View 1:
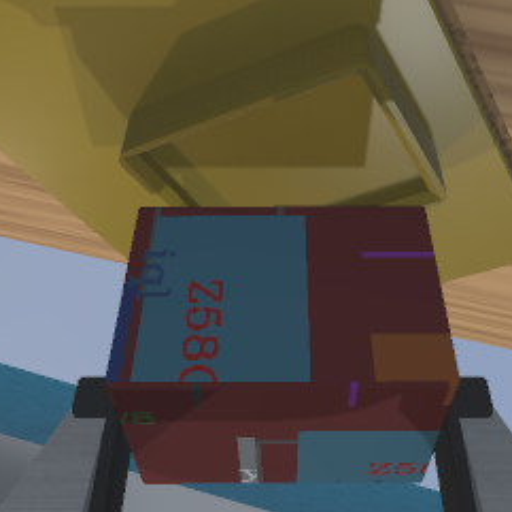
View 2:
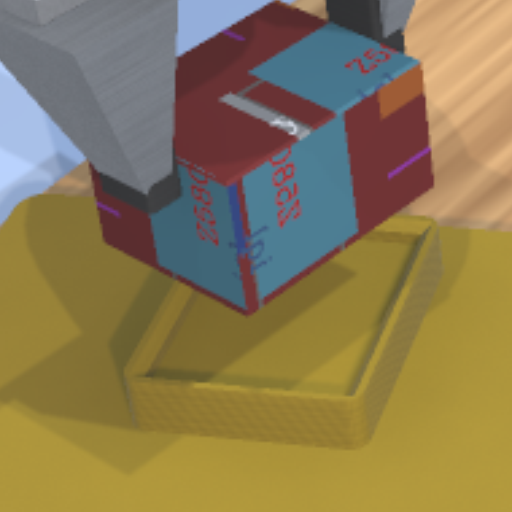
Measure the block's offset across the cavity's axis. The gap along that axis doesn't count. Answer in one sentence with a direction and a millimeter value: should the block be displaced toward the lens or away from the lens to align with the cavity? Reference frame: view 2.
It should be displaced 1 mm away from the lens.
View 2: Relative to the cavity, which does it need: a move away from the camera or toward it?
away
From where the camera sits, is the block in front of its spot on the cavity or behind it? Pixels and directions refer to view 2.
in front
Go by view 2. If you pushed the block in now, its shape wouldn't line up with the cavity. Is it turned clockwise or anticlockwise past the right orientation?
It's turned clockwise past it.
